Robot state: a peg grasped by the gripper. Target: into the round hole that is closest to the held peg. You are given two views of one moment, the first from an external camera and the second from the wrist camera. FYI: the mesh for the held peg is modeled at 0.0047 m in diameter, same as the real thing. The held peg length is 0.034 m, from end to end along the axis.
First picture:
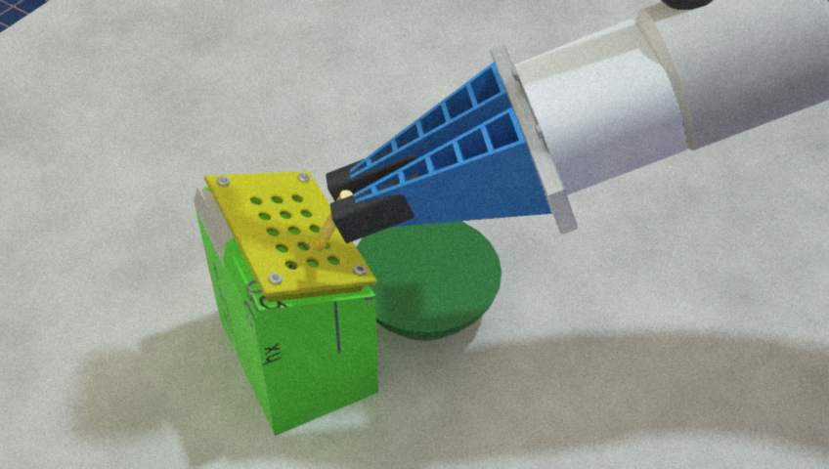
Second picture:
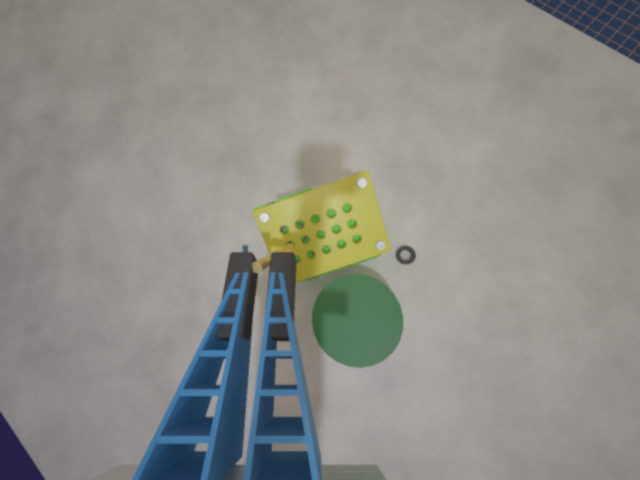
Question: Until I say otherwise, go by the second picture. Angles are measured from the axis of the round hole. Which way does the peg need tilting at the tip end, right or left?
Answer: Left

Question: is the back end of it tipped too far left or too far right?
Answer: left

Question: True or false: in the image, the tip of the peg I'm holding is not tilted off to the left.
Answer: True

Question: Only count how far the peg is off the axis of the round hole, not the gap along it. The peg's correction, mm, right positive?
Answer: -1 mm

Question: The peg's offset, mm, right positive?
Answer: 1 mm
